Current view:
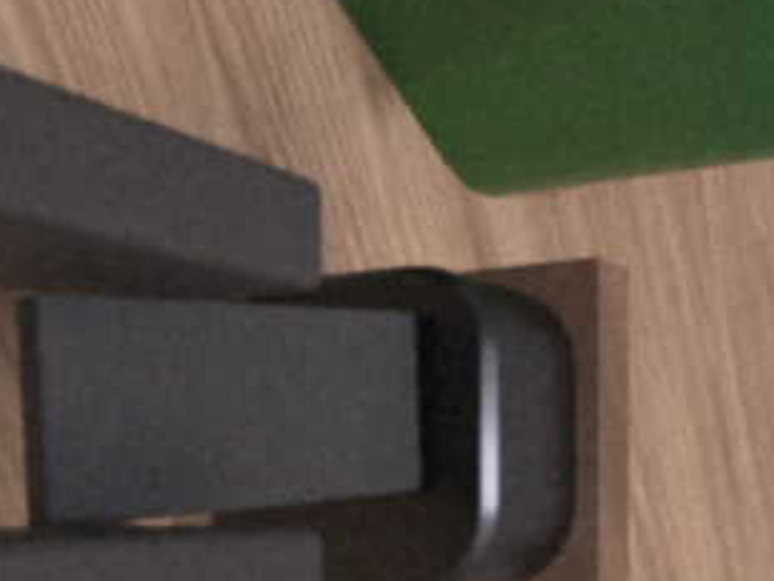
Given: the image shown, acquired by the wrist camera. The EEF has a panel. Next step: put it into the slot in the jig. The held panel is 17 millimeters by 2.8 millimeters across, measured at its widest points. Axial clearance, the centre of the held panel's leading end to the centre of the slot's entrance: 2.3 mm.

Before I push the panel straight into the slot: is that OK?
No. Swing the panel's rear end 5° up in the image and 6° towards the camera, pivoting on its leading end. Then slide it straight in.
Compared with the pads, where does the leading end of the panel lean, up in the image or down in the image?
up
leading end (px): [406, 401]
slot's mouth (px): [419, 403]
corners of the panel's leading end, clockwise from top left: [391, 315], [414, 313], [421, 488], [398, 488]
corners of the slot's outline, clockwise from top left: [404, 315], [435, 312], [435, 492], [404, 492]
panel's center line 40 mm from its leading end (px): [95, 411]
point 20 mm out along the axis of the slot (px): [309, 390]
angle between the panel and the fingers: 9°
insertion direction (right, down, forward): [0.58, 0.00, 0.82]
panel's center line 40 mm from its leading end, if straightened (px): [140, 371]
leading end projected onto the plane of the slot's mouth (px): [417, 403]
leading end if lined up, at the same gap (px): [408, 401]
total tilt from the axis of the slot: 8°
